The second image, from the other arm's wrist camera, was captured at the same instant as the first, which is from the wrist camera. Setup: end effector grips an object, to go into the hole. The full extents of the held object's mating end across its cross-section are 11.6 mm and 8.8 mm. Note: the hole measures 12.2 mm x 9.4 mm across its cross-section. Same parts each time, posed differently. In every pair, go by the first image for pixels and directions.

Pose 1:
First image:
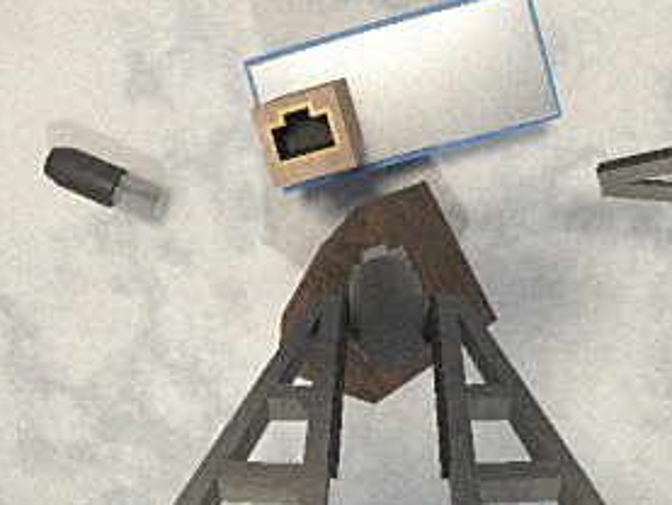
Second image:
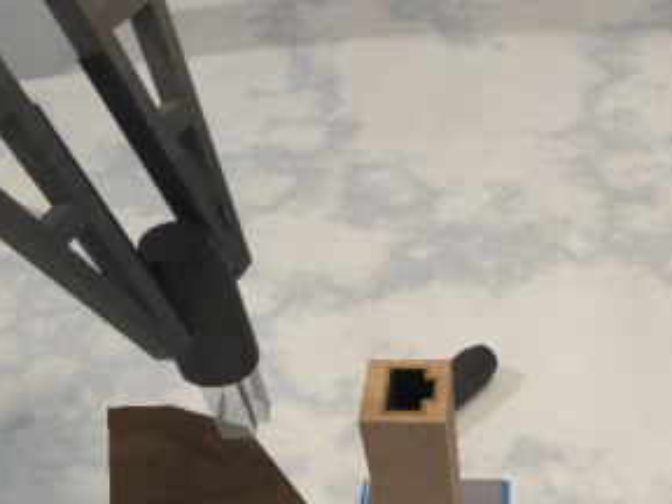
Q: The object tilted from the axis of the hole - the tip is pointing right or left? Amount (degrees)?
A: Left, 2°
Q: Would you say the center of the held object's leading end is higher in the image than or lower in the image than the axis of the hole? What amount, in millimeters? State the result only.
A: Lower, 28.2 mm
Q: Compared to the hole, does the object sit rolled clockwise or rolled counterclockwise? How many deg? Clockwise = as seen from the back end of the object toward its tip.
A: Counterclockwise, 7°
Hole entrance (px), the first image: (303, 137)
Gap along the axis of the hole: 0.4 mm

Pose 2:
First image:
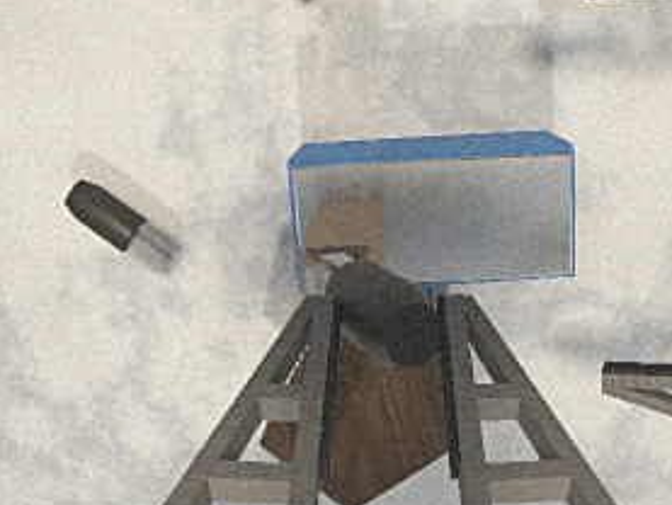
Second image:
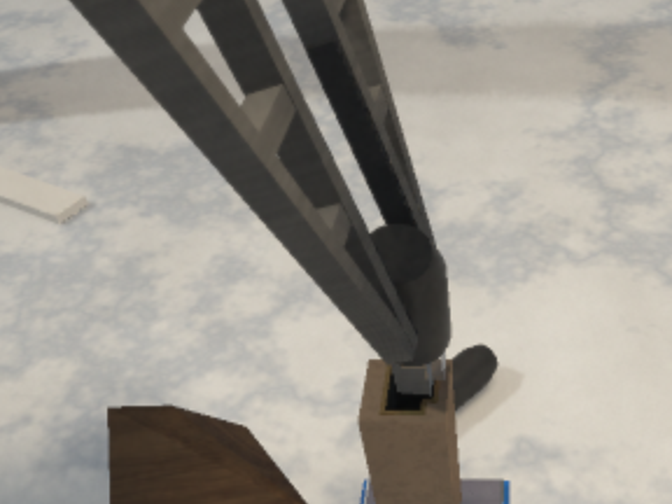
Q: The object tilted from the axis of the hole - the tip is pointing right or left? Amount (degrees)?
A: Left, 21°
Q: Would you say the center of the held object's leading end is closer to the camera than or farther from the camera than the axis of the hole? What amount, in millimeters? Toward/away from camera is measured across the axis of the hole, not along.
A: Closer, 2.0 mm
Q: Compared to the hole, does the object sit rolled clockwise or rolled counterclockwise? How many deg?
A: Clockwise, 3°
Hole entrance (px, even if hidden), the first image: (343, 284)
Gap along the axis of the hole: 4.3 mm

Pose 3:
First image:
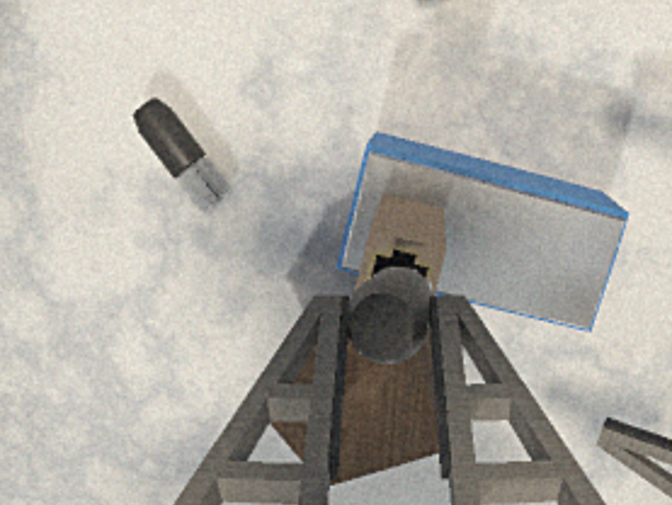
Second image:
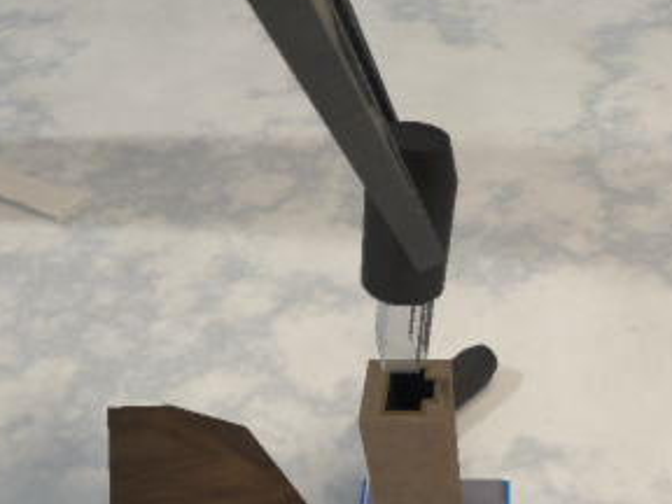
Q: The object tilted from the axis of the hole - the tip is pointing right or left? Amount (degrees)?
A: Right, 4°
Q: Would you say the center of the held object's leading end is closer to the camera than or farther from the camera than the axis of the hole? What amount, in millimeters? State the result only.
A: Farther, 0.7 mm
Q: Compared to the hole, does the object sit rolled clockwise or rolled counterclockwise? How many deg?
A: Counterclockwise, 14°
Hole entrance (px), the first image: (398, 275)
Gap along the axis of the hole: 11.3 mm

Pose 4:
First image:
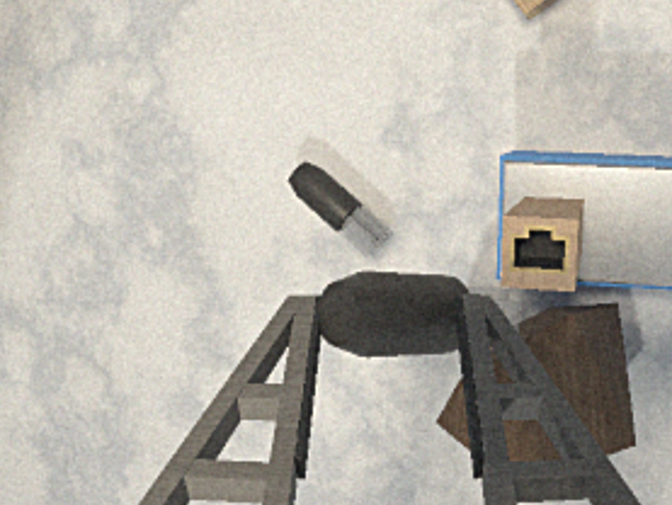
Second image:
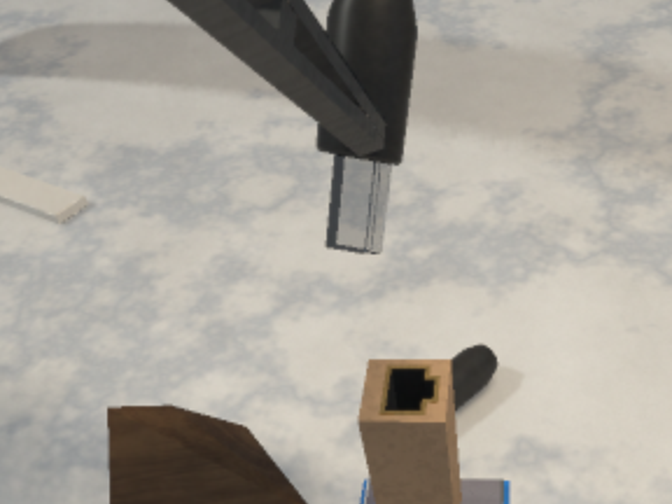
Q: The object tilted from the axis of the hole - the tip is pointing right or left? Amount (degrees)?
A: Right, 32°
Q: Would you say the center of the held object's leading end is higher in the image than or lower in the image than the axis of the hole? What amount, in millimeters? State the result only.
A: Lower, 7.4 mm
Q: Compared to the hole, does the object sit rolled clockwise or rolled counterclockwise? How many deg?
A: 0°
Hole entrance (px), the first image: (539, 253)
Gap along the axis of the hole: 29.4 mm

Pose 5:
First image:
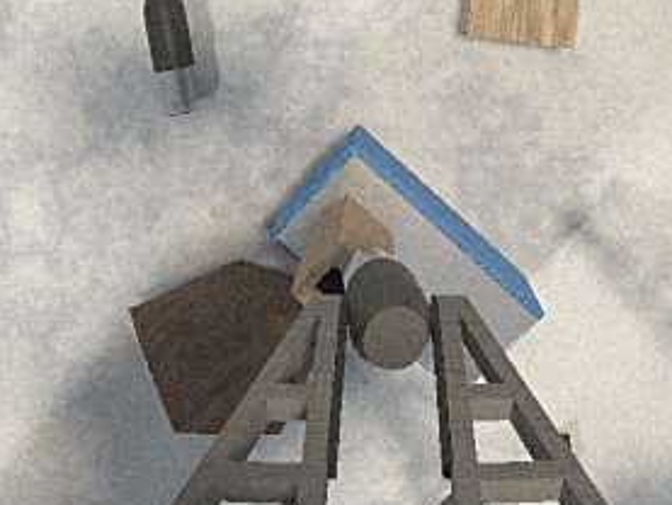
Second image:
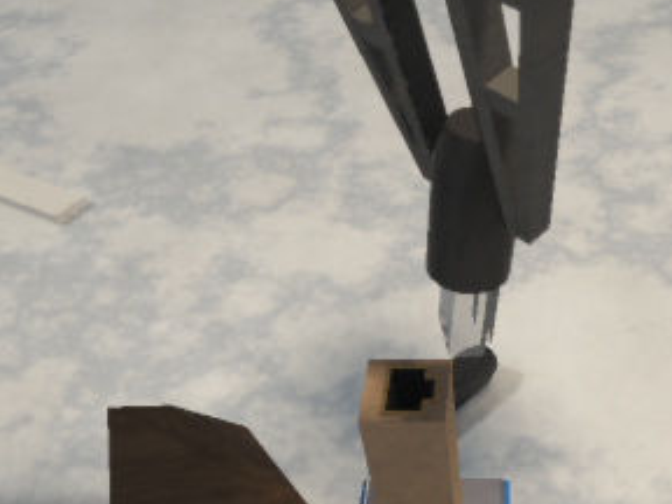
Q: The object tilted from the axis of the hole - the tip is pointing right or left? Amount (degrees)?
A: Left, 5°
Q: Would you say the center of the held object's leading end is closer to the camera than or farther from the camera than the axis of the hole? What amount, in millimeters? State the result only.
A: Closer, 9.8 mm
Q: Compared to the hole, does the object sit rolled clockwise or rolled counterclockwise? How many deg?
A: Counterclockwise, 14°
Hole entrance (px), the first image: (343, 292)
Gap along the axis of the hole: 13.3 mm

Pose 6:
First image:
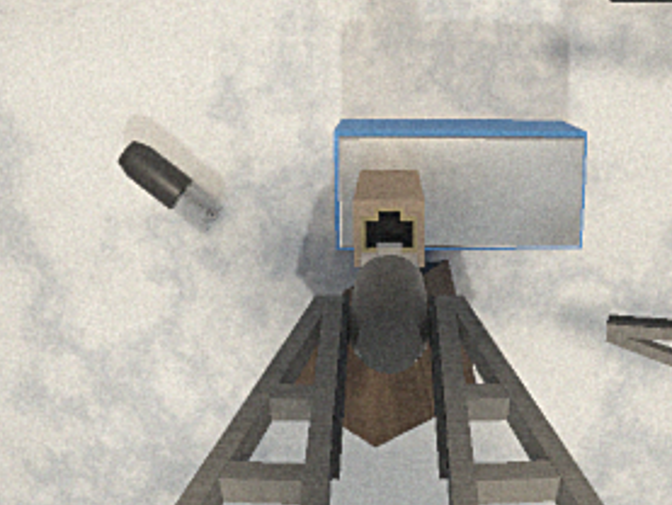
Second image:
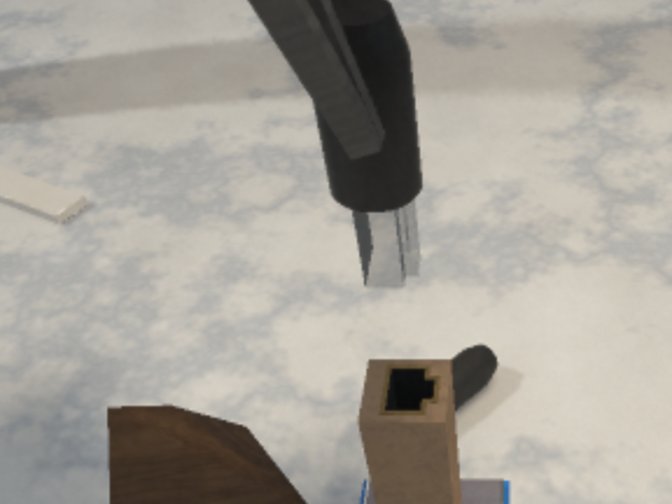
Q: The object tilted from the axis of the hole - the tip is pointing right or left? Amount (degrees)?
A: 0°
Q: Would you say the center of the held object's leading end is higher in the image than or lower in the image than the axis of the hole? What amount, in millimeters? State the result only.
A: 0.0 mm
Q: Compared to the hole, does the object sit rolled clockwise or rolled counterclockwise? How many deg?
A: 0°
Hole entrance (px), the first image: (389, 234)
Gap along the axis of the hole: 29.2 mm
